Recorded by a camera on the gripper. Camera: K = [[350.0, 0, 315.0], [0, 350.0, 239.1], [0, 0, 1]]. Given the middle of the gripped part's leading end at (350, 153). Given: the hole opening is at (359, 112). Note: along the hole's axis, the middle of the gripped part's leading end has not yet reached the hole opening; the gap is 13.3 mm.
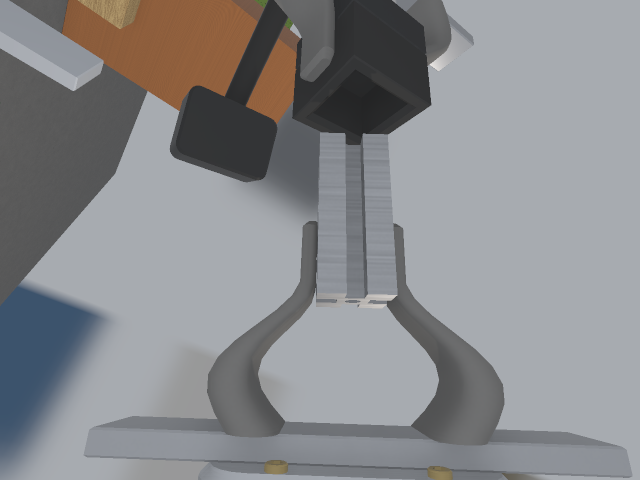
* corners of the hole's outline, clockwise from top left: (312, 117), (356, 76), (408, 108), (362, 141)
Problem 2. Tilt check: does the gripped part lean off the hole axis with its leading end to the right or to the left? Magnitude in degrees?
left, 1°
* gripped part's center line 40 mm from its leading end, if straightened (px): (350, 273)
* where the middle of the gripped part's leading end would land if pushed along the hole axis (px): (350, 119)
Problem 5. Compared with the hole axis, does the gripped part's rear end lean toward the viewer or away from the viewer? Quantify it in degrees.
toward, 1°
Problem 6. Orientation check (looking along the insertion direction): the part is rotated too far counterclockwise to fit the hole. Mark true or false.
True
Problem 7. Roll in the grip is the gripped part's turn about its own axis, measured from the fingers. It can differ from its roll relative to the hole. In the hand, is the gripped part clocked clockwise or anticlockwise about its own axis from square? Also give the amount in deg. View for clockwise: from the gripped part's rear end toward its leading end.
clockwise, 1°
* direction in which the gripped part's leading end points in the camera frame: [0.02, -0.94, 0.35]
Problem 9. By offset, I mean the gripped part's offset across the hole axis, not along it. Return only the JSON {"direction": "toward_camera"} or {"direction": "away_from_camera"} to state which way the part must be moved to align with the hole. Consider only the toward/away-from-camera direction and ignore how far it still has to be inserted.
{"direction": "toward_camera"}
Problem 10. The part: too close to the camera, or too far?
Too far
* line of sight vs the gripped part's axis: 56°
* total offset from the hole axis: 0.42 cm
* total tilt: 1°
